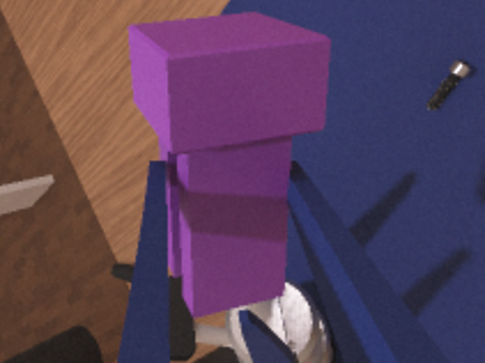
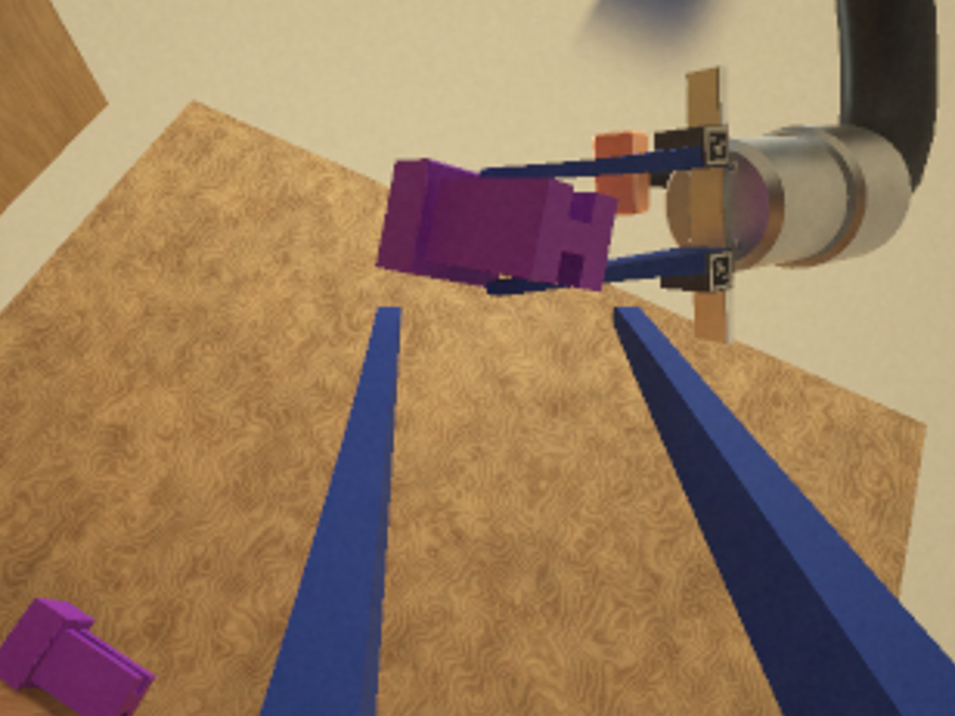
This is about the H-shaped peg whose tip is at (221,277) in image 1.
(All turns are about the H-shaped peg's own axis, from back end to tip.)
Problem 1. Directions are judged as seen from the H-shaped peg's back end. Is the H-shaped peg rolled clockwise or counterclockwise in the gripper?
Counterclockwise
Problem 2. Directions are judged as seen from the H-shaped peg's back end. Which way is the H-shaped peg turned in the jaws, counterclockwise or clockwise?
Counterclockwise
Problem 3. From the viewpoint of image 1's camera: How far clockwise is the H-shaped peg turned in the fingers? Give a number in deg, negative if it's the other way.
-15.7
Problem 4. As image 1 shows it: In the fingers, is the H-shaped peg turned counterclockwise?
Yes
